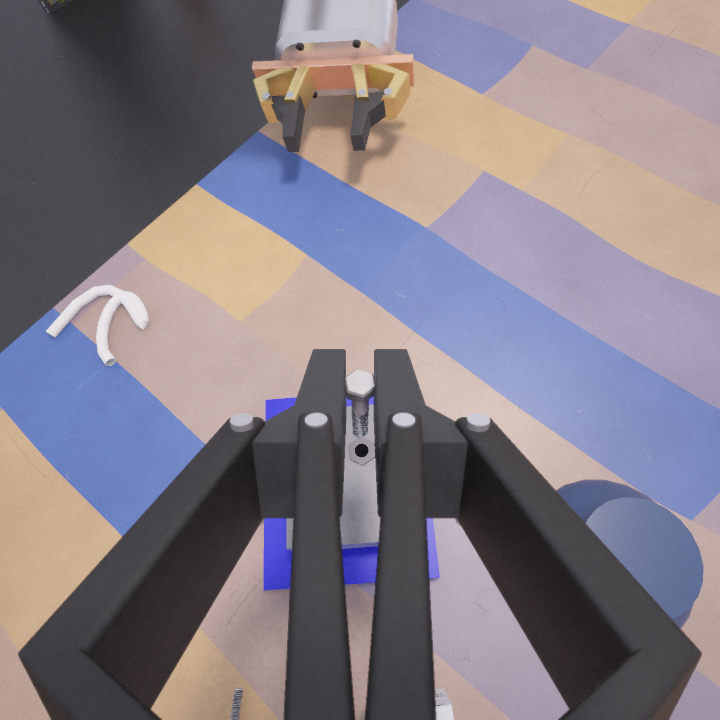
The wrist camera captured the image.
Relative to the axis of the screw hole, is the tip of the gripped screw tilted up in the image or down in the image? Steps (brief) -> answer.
Tip at [360, 431]
20 mm back along its center line: [360, 398]
If it were straight, that would be at [355, 409]
The difference has a component of 11.5 px up in the image
At about 3.48 px/mm, that's 11.5 / 3.48 = 3.3 mm
Its top leans asin(3.3 / 20) = 9° that way, so its tip points down in the image
Answer: Down
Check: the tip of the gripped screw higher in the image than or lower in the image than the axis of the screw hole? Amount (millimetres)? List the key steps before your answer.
Tip at [360, 431], screw hole at [361, 450]
Gap along the axis ≈ 72.8 mm
Pushed straight in, it lands at [371, 478]
Its miss has a component of 28.4 px down in the image
Scale that way ≈ 2.26 px/mm
Offset = 28.4 / 2.26 = 12.6 mm
Answer: Lower, 12.6 mm
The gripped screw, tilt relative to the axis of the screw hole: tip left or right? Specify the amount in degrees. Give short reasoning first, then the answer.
Tip at [360, 431]
20 mm back along its center line: [360, 398]
If it were straight, that would be at [355, 409]
The difference has a component of 4.9 px right
At about 3.67 px/mm, that's 4.9 / 3.67 = 1.3 mm
Its top leans asin(1.3 / 20) = 4° that way, so its tip points left
Answer: Left, 4°
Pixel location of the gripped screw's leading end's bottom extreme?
[360, 438]
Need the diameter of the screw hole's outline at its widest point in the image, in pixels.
14 px
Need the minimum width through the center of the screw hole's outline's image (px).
13 px
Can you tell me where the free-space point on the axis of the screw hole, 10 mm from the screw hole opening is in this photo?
[360, 444]
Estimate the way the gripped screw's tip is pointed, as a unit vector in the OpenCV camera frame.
[0.00, 0.56, 0.83]
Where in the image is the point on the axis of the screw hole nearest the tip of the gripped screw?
[346, 392]
